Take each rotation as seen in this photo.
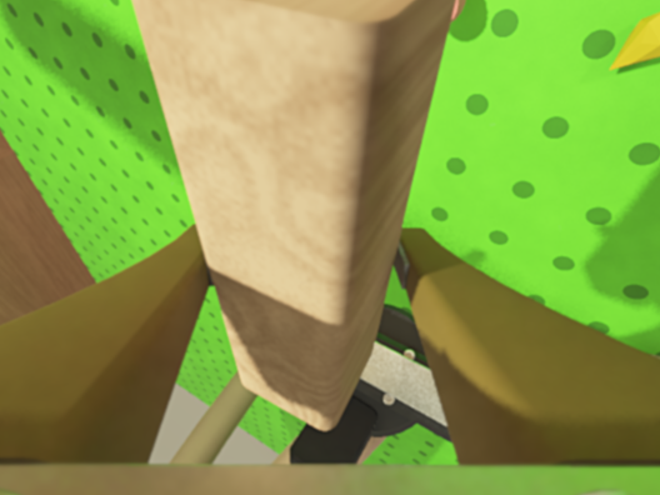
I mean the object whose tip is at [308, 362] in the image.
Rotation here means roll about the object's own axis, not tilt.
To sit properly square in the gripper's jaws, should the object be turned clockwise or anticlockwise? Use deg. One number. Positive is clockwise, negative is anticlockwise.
-29
